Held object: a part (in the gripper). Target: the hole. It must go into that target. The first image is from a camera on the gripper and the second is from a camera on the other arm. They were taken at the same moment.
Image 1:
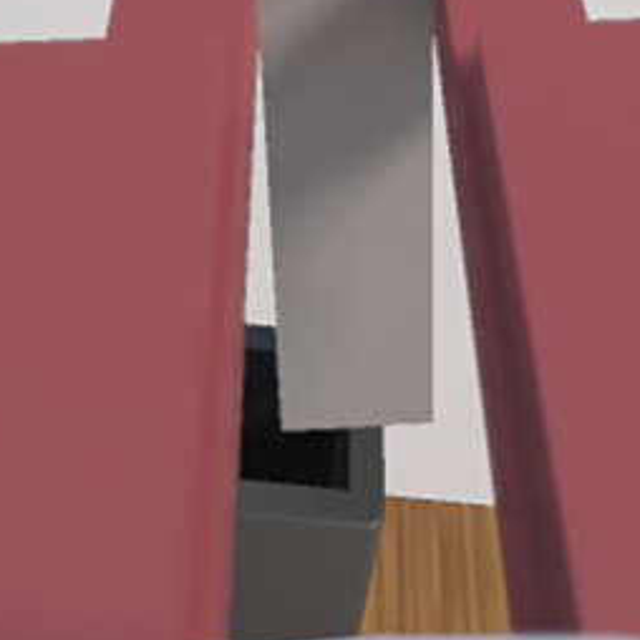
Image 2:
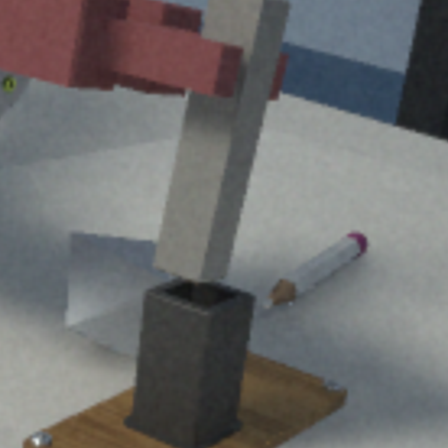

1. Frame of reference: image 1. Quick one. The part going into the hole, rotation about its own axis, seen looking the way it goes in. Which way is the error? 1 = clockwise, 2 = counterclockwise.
2
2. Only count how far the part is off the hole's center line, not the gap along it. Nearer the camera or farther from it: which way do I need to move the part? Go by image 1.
Nearer the camera.
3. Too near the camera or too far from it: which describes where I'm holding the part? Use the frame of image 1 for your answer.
Too far from it.
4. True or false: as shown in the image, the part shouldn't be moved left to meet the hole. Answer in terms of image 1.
False
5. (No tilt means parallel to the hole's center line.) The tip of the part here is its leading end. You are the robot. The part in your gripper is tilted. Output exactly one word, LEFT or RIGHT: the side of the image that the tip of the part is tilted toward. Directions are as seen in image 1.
RIGHT
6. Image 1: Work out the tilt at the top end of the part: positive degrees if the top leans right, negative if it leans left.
-9°
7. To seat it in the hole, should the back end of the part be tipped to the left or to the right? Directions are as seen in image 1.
right
